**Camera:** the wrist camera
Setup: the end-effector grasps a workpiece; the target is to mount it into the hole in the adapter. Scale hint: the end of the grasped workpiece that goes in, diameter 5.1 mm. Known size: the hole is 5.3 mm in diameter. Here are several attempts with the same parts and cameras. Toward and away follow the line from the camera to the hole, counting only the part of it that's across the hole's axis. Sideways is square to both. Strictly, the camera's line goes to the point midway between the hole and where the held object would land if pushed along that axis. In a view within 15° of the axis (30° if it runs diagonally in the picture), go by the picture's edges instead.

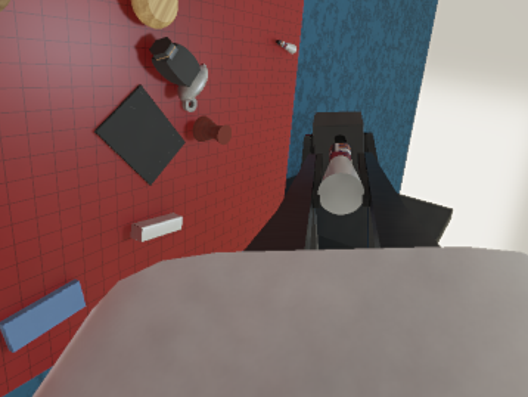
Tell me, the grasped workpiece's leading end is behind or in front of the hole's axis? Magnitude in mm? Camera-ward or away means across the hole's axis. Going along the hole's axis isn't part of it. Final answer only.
0.0 mm
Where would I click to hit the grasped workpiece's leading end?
(340, 146)

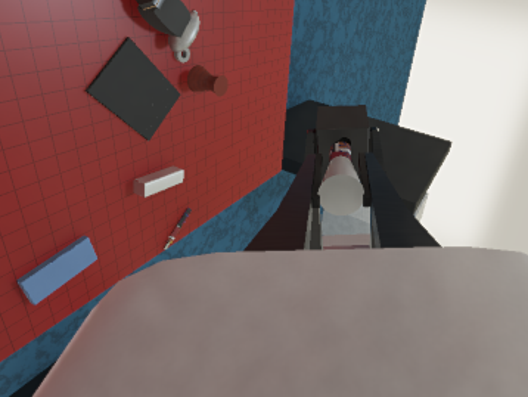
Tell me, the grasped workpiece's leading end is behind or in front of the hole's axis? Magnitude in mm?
0.0 mm
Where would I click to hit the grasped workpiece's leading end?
(340, 146)

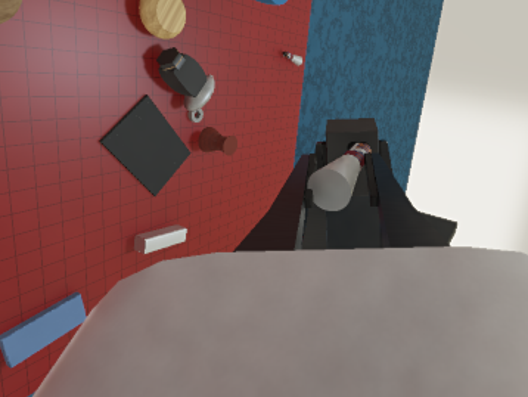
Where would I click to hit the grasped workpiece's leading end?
(363, 147)

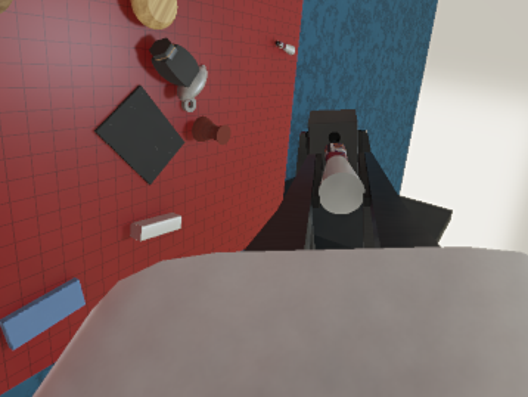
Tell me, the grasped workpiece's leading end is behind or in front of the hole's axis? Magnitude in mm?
Behind, 0.1 mm
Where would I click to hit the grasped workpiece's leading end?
(334, 146)

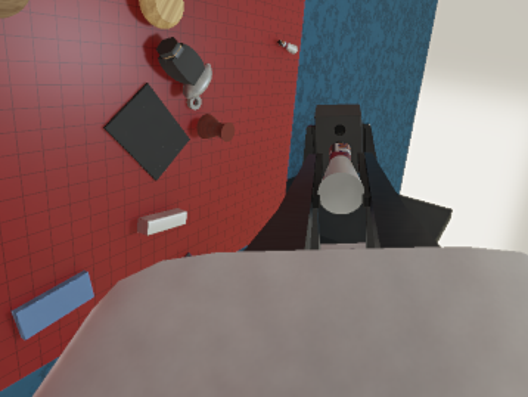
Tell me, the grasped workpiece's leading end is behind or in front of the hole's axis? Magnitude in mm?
0.0 mm
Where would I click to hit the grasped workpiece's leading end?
(339, 146)

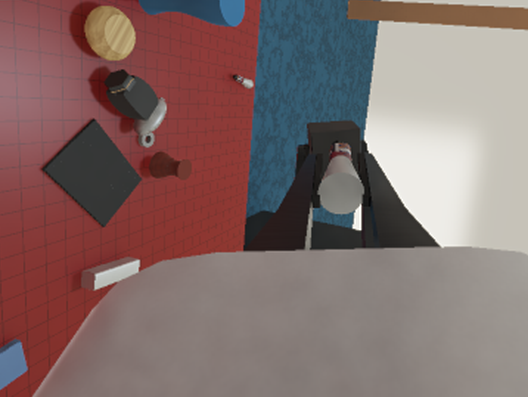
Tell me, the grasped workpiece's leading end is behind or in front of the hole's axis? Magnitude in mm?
In front, 1.5 mm
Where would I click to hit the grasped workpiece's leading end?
(340, 146)

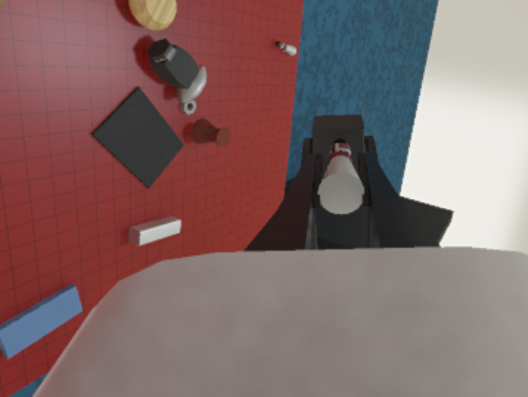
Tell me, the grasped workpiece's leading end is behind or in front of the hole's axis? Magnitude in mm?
0.0 mm
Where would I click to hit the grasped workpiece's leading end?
(340, 146)
